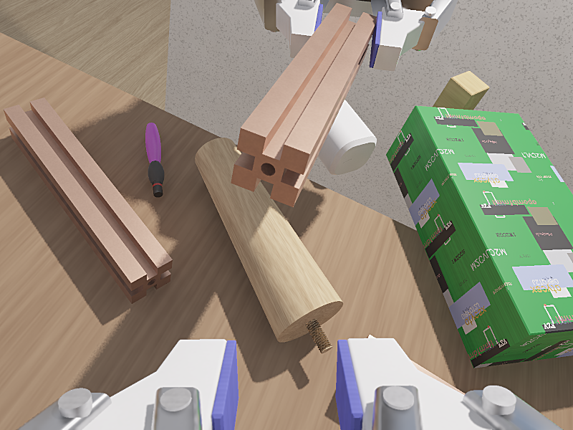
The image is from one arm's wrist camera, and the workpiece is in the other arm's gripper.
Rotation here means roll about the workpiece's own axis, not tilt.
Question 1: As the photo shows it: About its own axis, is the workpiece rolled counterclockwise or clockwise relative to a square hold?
clockwise

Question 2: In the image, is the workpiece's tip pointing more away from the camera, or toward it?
toward

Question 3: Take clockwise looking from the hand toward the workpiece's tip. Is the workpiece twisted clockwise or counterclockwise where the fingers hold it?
counterclockwise
